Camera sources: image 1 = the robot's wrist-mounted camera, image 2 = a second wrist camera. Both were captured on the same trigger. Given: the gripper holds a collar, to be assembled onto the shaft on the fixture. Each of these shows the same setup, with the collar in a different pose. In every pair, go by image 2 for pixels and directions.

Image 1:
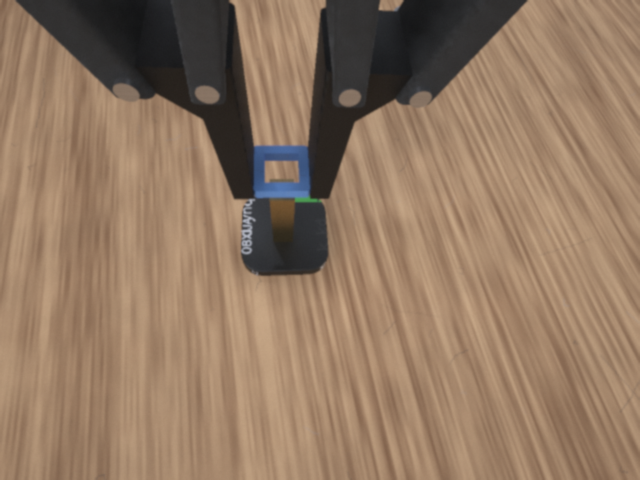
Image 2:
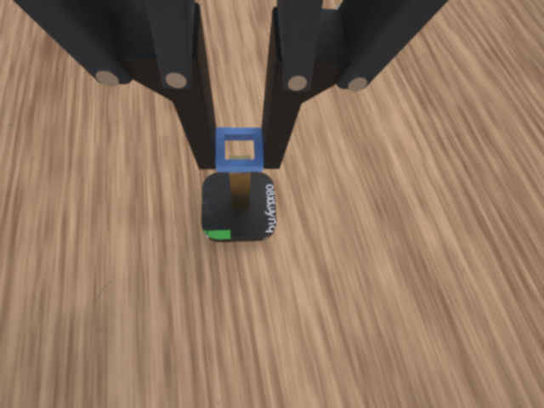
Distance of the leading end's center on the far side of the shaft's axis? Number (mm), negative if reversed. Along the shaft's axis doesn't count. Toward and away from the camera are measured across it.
0.0
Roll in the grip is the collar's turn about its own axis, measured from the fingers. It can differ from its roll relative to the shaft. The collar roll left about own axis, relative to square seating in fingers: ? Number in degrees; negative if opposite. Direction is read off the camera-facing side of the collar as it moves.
0
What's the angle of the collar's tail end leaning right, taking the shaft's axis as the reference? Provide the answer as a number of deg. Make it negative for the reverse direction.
0
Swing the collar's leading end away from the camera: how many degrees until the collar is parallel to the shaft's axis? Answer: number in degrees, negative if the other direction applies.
0
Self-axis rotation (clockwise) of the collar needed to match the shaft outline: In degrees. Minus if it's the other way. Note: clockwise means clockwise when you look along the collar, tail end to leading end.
0
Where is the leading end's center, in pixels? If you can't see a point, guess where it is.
(239, 152)
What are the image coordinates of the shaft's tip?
(239, 164)

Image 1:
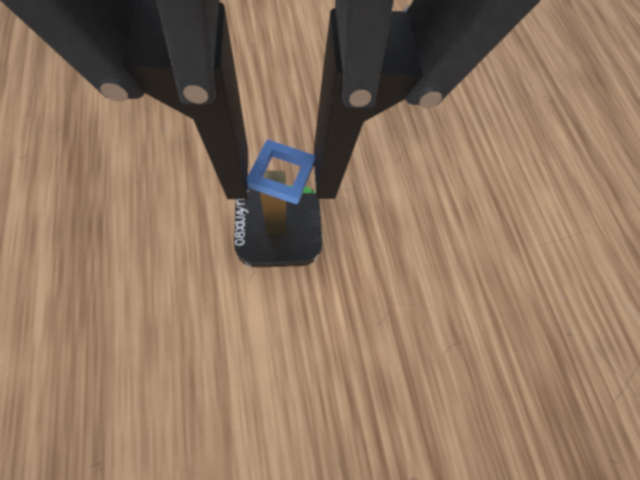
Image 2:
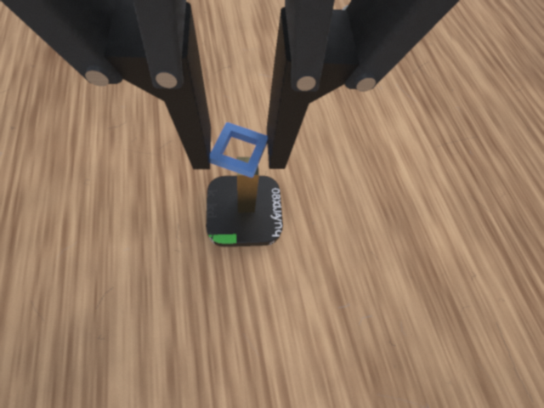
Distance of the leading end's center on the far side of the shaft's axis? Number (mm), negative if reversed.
1.7
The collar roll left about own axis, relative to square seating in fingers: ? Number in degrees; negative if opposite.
22
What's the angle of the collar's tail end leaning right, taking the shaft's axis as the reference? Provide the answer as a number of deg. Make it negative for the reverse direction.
0
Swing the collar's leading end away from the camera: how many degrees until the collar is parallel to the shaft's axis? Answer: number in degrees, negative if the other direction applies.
-2
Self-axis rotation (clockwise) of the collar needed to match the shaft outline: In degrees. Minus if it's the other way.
-22
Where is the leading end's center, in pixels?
(239, 152)
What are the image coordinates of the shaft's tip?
(247, 165)

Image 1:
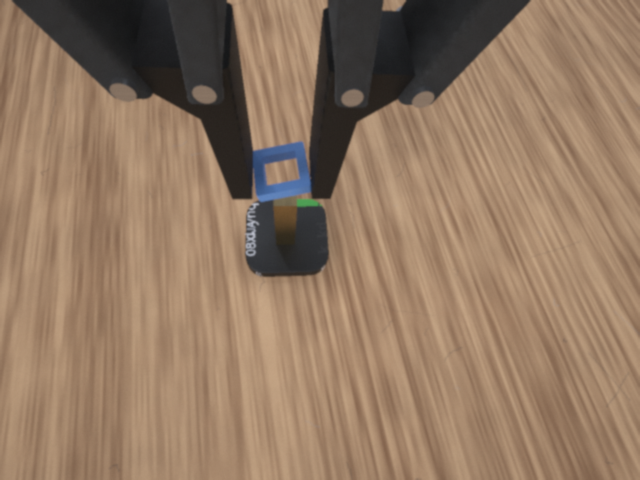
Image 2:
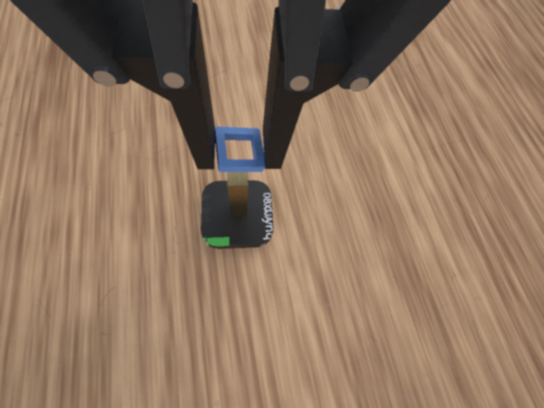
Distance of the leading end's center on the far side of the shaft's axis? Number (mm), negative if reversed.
1.7
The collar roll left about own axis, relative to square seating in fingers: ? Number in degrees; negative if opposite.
-6
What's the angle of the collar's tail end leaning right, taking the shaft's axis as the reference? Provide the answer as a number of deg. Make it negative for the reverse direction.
11
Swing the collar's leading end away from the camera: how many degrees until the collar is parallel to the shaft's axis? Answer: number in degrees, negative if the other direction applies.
0
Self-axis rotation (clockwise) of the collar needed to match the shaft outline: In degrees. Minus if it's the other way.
6
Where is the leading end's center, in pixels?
(238, 152)
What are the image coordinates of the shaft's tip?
(237, 176)

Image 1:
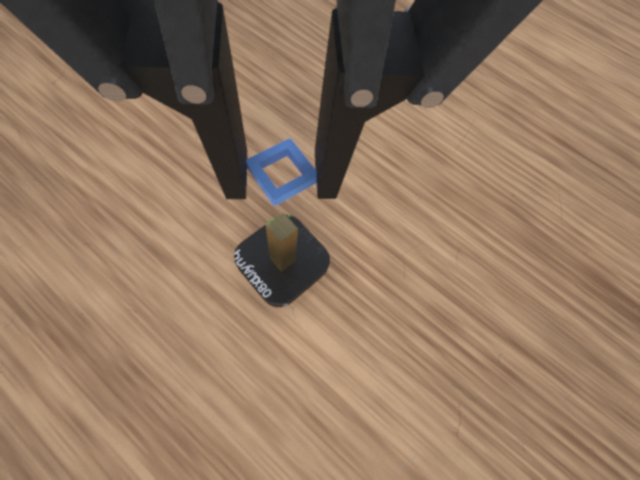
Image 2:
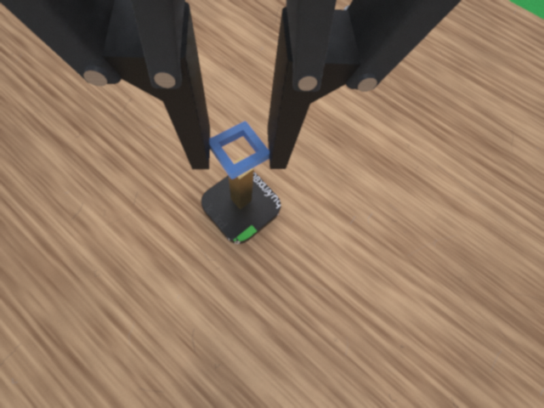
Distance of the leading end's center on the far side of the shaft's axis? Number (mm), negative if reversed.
-7.8
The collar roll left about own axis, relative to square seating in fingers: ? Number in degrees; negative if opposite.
-32
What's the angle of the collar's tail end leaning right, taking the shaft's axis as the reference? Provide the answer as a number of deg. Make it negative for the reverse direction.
0
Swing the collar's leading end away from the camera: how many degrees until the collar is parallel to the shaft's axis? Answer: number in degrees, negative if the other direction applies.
0
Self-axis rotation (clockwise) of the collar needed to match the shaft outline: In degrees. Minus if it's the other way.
-7
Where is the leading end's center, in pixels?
(238, 152)
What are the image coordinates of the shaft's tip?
(240, 167)

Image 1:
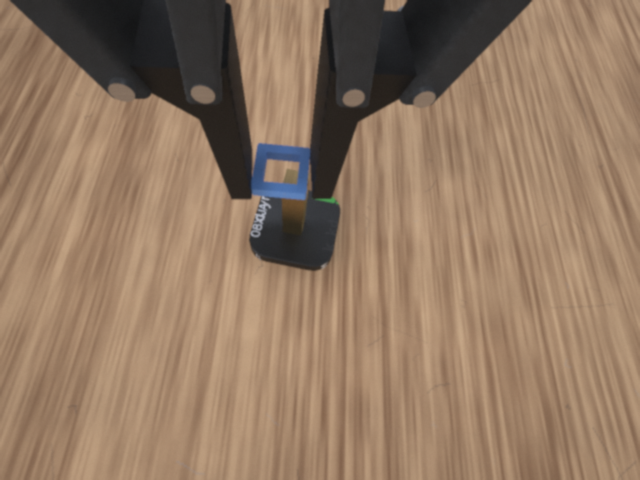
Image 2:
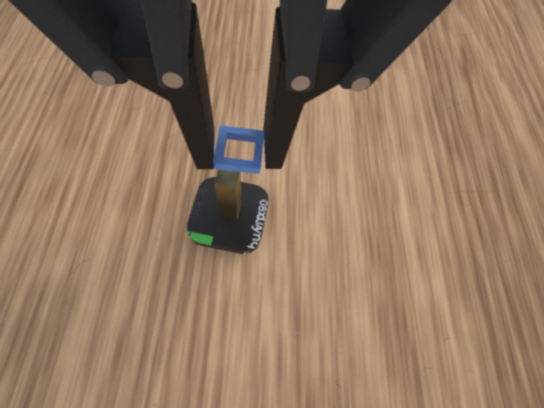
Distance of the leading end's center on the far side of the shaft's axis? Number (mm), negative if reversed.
4.5
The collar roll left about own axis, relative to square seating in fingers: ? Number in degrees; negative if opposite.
7
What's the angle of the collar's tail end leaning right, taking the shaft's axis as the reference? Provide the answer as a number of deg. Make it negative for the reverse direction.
2
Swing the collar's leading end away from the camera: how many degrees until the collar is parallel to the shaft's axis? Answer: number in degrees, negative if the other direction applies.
1
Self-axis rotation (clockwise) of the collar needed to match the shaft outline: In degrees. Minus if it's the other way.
7
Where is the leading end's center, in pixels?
(239, 152)
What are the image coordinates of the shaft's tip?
(227, 176)

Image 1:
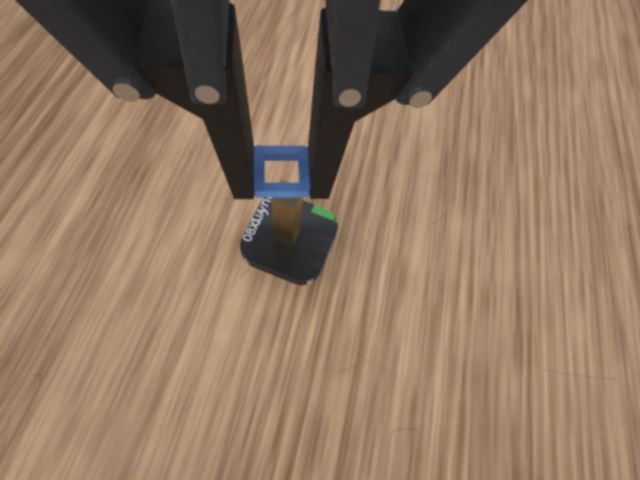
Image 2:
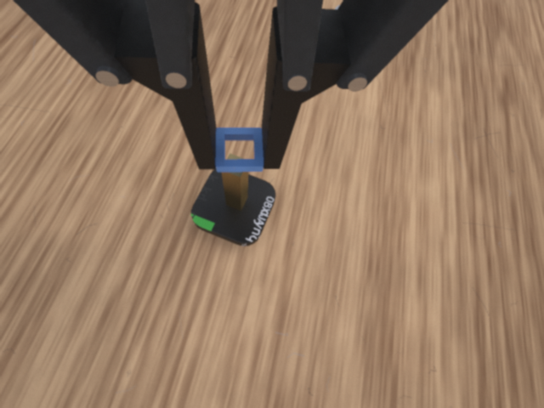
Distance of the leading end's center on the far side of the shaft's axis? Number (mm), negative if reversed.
-0.8
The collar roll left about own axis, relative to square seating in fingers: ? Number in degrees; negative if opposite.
0
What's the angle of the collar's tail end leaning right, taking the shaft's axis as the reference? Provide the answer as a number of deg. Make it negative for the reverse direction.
0
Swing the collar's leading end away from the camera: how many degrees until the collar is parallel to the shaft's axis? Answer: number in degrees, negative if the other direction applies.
0
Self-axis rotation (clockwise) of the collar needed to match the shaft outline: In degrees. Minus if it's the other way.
25
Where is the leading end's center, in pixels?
(239, 152)
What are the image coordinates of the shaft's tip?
(235, 165)
